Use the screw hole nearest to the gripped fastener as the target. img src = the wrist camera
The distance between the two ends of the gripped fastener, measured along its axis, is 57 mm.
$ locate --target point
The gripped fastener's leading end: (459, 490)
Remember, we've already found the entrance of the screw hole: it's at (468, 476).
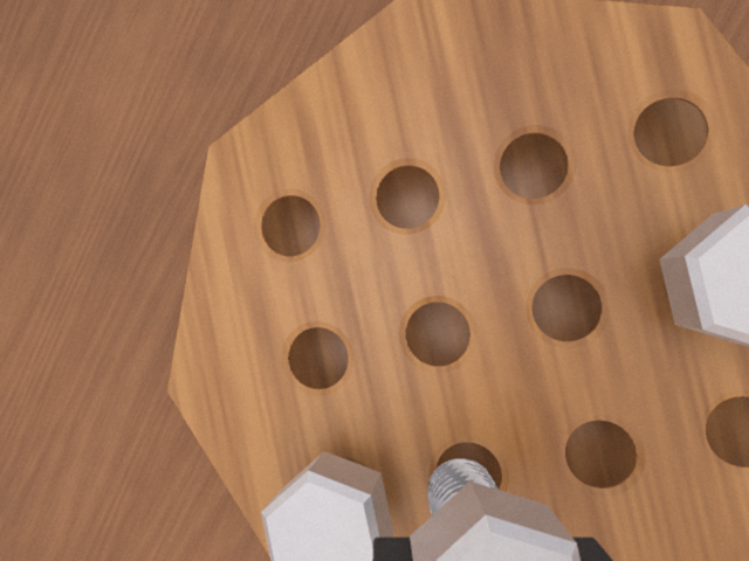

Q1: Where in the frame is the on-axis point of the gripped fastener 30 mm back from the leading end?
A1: (480, 541)
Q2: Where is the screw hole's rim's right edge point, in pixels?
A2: (502, 478)
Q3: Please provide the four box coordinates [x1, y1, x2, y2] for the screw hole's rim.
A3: [435, 443, 502, 509]
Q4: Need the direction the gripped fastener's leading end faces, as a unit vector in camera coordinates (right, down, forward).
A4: [0.00, 0.00, 1.00]
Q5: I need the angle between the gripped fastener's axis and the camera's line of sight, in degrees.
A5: 23.4°
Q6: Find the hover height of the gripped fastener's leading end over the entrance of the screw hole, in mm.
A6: 8.0 mm
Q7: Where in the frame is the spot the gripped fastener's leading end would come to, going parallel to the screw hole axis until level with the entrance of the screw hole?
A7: (460, 480)
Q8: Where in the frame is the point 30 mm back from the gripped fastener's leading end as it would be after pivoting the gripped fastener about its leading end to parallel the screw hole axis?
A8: (458, 539)
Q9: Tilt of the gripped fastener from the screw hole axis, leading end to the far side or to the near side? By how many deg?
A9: near side, 0.6°
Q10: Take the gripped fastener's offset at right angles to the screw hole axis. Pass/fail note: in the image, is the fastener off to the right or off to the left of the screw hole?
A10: Off to the left
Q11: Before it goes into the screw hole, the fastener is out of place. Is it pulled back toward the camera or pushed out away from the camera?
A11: Pushed out
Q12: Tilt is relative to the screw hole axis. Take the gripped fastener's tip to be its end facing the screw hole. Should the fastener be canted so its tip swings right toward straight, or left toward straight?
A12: Right
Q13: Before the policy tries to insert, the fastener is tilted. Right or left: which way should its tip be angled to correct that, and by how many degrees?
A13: Right, 9.6 degrees
